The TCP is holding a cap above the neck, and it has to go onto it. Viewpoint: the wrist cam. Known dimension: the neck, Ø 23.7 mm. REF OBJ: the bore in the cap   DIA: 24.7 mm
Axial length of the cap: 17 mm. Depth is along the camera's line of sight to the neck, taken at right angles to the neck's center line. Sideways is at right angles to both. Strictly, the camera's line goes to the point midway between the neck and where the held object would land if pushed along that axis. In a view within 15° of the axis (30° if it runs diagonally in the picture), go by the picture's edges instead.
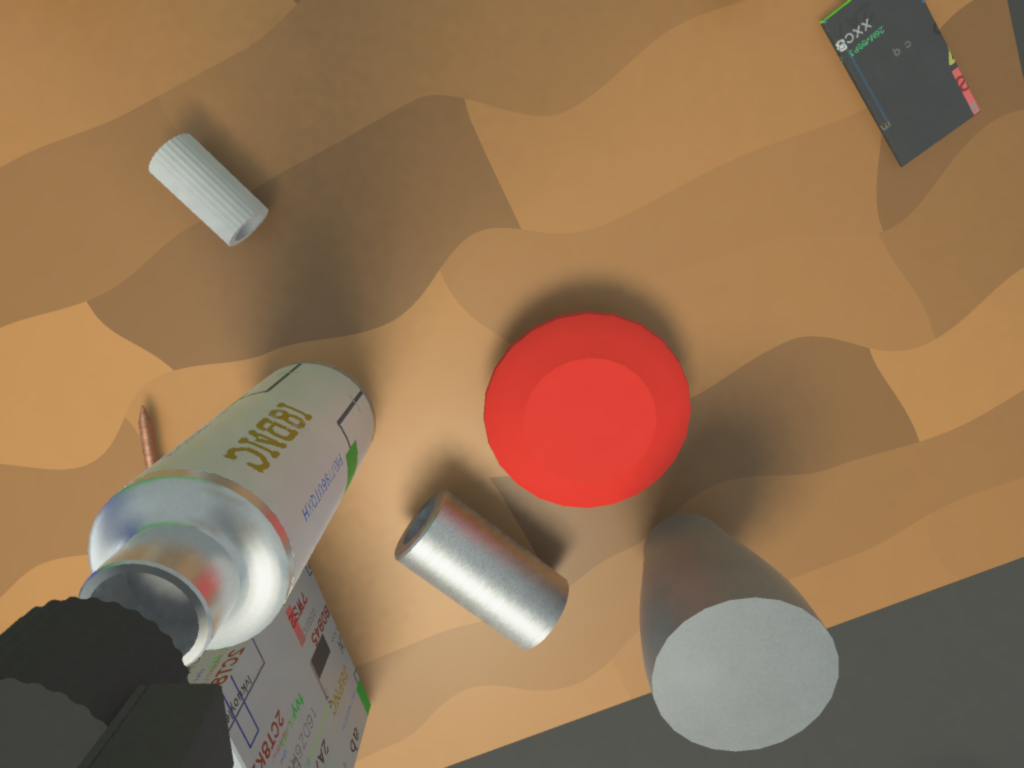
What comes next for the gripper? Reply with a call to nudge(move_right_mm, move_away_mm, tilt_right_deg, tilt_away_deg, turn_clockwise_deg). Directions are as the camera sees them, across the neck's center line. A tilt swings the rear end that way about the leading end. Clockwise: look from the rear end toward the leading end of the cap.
nudge(-0.2, -0.3, 0, 0, 0)
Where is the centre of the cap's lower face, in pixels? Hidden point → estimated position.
(97, 676)
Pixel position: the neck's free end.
(143, 620)
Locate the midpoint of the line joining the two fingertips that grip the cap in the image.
(45, 726)
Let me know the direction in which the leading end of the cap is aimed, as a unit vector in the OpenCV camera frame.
[0.00, -0.29, 0.96]
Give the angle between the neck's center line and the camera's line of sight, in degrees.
45
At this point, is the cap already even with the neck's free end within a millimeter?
No
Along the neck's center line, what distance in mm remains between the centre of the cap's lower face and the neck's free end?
13.1 mm
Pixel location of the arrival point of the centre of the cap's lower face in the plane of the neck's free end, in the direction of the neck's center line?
(143, 621)
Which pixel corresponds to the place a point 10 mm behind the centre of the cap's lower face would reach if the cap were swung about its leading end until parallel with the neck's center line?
(53, 727)
